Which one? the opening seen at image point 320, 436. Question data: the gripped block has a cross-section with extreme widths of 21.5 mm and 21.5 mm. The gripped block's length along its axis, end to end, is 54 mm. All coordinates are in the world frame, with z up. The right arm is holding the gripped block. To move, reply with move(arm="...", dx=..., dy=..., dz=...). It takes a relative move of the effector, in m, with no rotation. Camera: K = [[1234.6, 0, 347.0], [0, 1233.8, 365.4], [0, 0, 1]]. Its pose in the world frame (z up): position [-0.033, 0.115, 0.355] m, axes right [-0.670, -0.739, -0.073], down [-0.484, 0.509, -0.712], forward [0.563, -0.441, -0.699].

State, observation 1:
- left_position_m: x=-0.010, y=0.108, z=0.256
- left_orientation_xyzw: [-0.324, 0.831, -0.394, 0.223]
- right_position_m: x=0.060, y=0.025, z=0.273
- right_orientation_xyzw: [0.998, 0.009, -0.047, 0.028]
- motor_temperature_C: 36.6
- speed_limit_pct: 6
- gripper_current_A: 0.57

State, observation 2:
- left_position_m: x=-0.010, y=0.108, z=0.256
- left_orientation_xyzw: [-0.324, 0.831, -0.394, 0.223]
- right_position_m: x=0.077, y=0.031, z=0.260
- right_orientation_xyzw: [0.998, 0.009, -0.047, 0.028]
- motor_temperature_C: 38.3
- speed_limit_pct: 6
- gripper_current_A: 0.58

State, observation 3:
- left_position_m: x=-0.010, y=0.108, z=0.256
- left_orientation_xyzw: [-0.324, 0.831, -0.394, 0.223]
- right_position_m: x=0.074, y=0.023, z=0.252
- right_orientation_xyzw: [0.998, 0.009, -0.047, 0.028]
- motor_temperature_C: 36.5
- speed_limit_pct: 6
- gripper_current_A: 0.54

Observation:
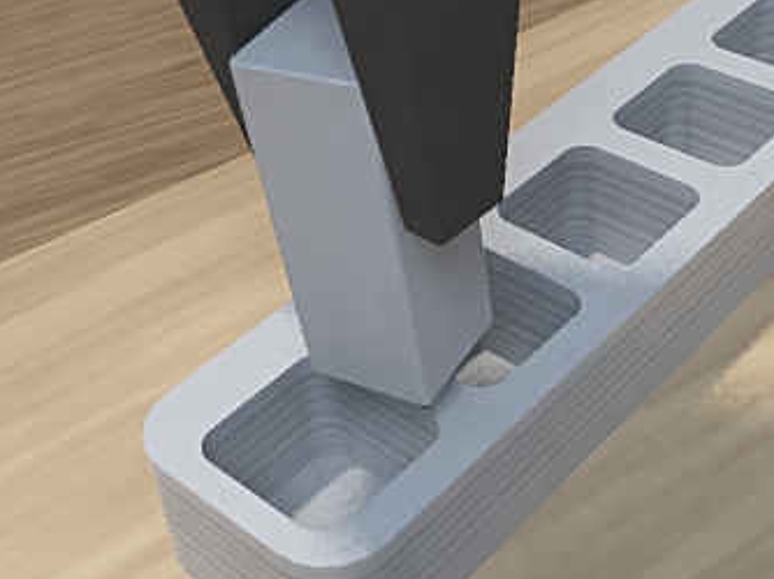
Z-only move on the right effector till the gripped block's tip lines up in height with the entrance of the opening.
move(arm="right", dx=0.000, dy=0.000, dz=-0.006)
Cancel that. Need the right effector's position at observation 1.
x=0.060, y=0.025, z=0.273
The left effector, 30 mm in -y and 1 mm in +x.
move(arm="left", dx=0.001, dy=-0.030, dz=0.000)
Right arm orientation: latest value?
[0.998, 0.009, -0.047, 0.028]
